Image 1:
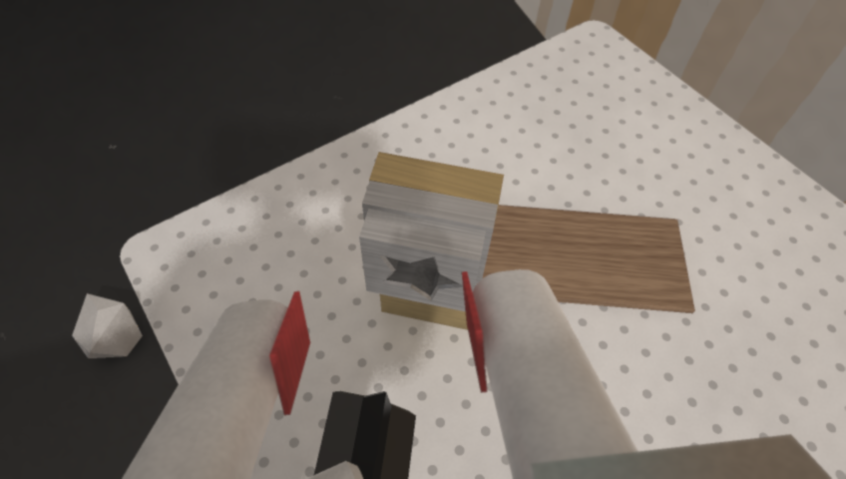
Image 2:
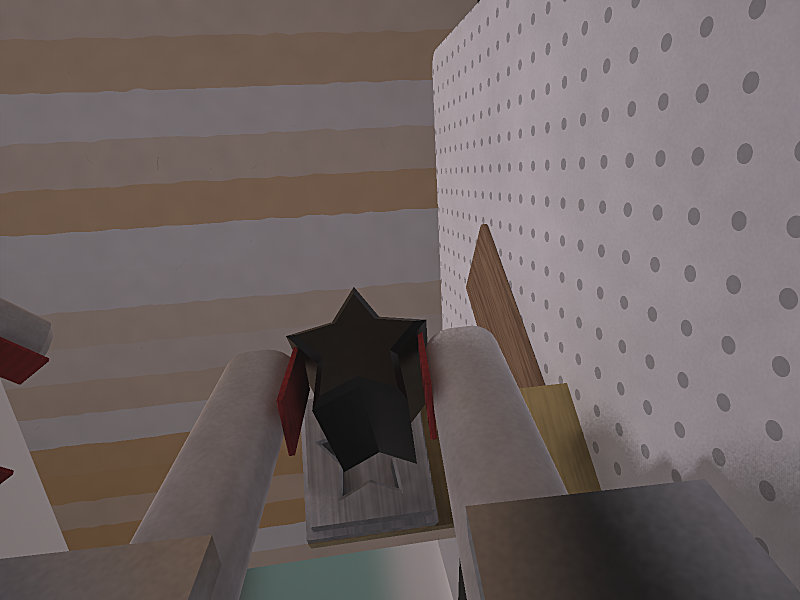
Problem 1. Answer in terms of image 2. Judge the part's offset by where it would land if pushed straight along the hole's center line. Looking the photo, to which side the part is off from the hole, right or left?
Right
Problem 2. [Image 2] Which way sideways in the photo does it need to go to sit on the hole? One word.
left
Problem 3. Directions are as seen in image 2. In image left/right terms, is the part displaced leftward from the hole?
No
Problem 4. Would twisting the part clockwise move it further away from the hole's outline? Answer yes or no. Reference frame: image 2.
Yes
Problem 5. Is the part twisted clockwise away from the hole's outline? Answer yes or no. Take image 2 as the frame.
Yes
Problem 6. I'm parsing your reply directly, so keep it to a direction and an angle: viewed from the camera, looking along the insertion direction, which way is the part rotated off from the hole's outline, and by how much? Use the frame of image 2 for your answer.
clockwise 3°
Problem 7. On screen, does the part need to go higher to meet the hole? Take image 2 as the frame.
Yes
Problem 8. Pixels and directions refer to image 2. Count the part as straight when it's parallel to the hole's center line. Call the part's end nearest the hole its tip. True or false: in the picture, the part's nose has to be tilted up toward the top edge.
True
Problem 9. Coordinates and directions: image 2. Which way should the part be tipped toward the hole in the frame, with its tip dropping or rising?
rising
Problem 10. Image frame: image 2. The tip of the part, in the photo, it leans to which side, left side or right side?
right
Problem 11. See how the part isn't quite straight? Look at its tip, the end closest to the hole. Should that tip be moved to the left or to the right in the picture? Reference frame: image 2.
Left
